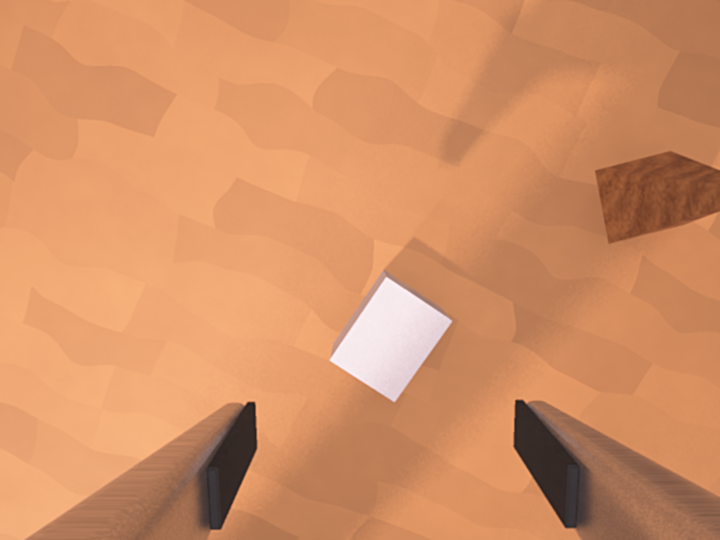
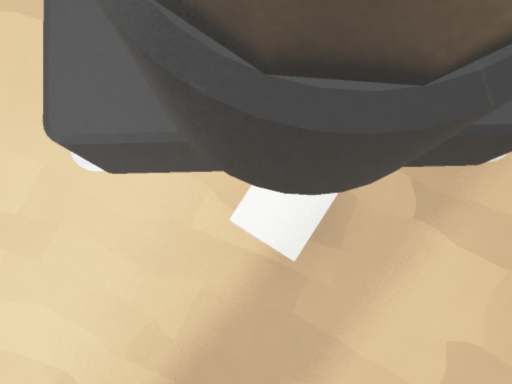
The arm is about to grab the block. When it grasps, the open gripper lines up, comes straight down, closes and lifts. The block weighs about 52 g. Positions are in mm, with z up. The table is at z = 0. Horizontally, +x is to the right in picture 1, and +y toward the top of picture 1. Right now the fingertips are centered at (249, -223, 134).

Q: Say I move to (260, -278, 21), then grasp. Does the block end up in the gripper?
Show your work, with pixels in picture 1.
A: Open fingertips: (331, 423) and (456, 422)
Their height above the table: 21 mm
Way in: clear.
Between the pads: nothing. They close 9 mm to the side of it.
Answer: No.
